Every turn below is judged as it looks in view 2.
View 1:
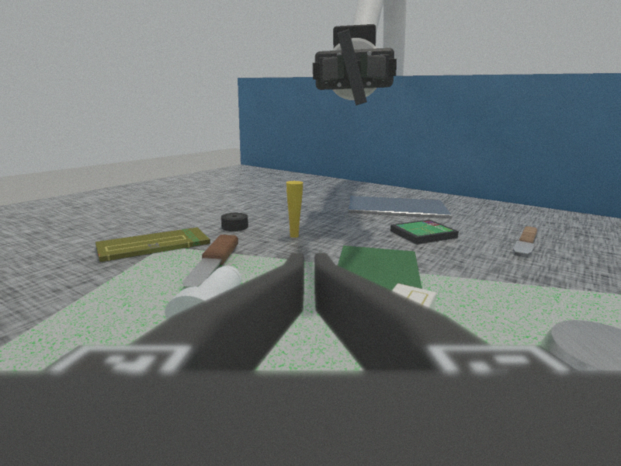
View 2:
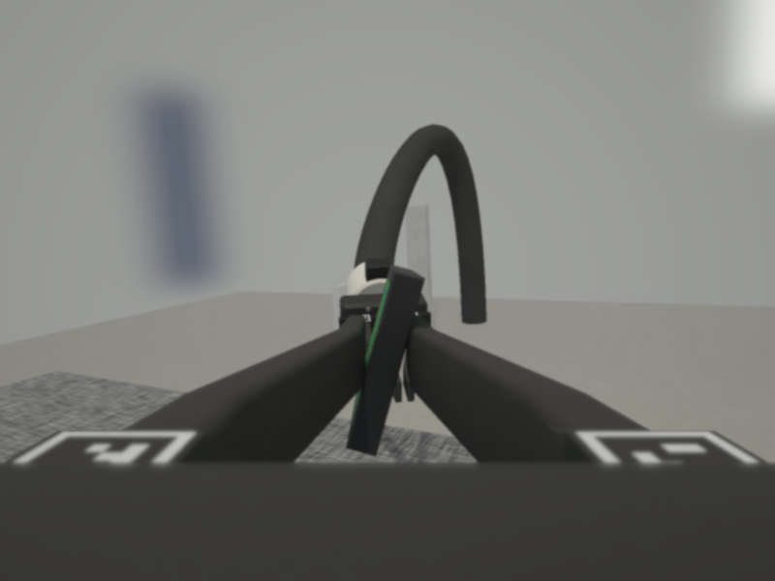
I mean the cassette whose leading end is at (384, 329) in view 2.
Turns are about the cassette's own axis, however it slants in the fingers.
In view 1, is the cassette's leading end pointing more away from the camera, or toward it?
toward
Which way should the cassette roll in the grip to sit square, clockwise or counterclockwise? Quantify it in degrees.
15° counterclockwise
